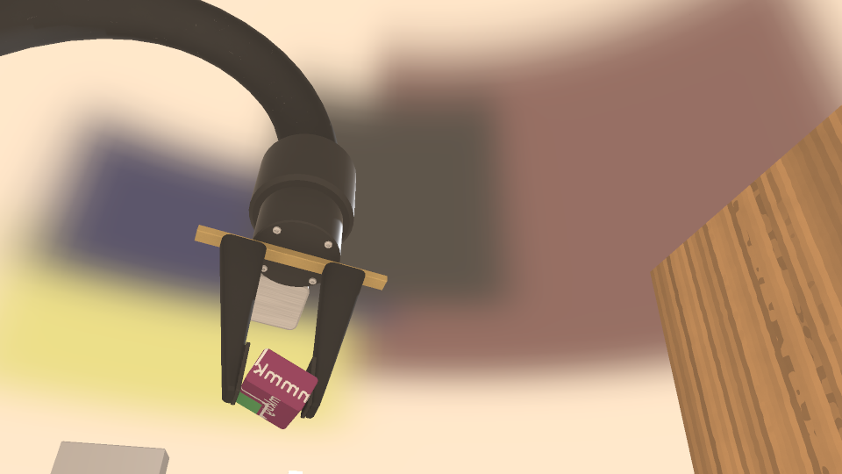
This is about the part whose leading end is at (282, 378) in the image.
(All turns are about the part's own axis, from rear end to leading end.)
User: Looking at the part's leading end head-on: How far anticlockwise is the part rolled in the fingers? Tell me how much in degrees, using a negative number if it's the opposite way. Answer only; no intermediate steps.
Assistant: -20

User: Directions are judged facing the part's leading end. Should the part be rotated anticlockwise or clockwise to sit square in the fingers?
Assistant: anticlockwise

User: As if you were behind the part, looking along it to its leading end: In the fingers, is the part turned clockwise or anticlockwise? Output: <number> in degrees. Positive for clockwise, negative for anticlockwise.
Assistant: -20
